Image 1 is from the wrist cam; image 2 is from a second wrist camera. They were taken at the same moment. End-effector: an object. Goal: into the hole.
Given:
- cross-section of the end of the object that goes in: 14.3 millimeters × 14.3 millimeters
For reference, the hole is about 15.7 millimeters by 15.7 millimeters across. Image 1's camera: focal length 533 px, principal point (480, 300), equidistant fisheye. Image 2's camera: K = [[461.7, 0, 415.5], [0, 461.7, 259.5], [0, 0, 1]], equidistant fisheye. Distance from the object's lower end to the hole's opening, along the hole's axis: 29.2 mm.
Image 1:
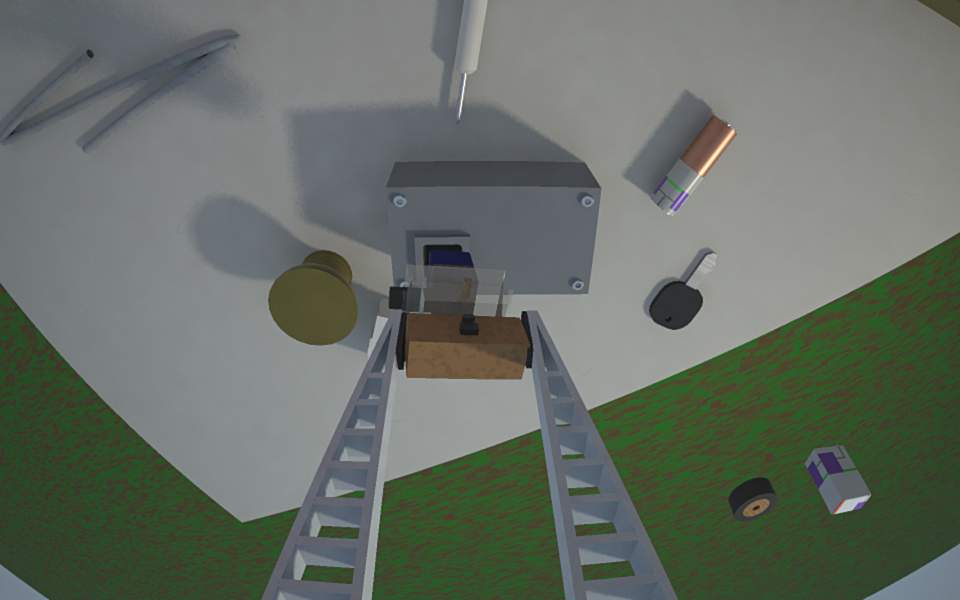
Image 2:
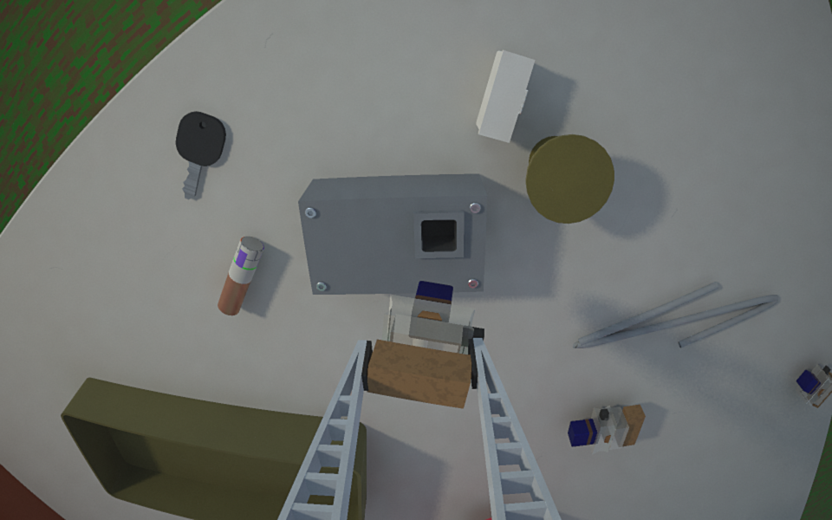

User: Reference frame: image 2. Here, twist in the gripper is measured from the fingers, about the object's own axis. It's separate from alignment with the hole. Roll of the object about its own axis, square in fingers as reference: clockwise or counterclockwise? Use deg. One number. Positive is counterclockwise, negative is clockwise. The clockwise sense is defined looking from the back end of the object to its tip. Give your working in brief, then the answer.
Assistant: Across its tip, its midline runs from (418, 293) to (450, 299)
Square in the fingers, that would run from (418, 295) to (450, 297)
So it's rolled about 8° clockwise
So: -8
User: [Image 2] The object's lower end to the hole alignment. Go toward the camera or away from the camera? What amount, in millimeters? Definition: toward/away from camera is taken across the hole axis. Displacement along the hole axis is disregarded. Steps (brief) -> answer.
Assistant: Image 2: tip at (434, 296), hole at (439, 236)
Image 1: tip at (447, 267), hole at (442, 261)
Let g be the gap along the axis, d the offset away from image 2's camera, and s the offset to the right in image 2
s ≈ -3.5 mm
In image 2 it looks 24.9 mm out along the axis: 0.43 g + 0.9 d + 0.02 s = 24.9
In image 1 it looks 2.1 mm out along the axis: 0.49 g - 0.87 d + 0.1 s = 2.1
Solving: g = 29.4 mm, d = 13.7 mm
So: 13.7 mm toward
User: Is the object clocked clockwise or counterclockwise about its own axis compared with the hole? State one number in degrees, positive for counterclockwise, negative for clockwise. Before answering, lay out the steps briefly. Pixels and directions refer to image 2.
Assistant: Across its tip, its midline runs from (418, 293) to (450, 299)
Matched to the hole, that would run from (418, 295) to (450, 297)
So it's rolled about 8° clockwise
So: -8
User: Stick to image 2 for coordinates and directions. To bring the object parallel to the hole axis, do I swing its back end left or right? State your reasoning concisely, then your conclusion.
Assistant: Tip at (434, 296)
50 mm back along its center line: (418, 381)
If it were straight, that would be at (437, 379)
The difference has a component of 19.1 px left
At about 3.05 px/mm, that's 19.1 / 3.05 = 6.3 mm
Its back end leans asin(6.3 / 50) = 7° that way, so its tip points right
So: right
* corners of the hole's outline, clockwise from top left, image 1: (423, 245), (461, 244), (461, 277), (424, 278)
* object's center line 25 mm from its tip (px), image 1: (455, 305)
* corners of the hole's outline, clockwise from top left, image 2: (421, 220), (456, 219), (456, 251), (422, 251)
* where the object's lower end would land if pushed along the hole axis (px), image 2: (432, 262)
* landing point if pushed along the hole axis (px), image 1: (449, 231)
